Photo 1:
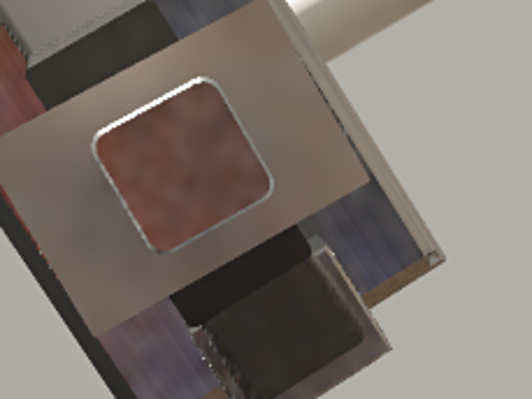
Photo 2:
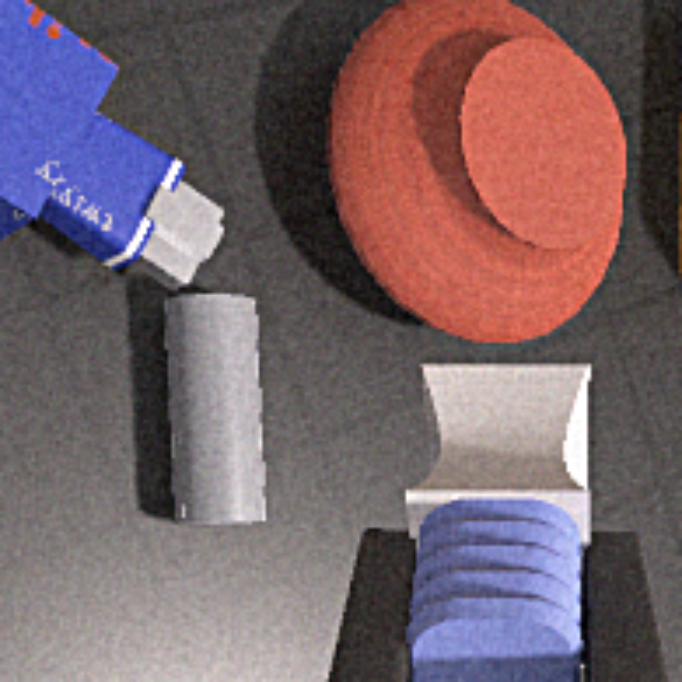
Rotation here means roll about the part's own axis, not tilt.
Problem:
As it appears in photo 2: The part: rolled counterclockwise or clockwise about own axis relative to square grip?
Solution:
counterclockwise

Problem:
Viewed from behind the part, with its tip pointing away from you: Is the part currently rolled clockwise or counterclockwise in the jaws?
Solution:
counterclockwise

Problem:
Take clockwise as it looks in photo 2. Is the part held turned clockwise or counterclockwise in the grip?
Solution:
counterclockwise
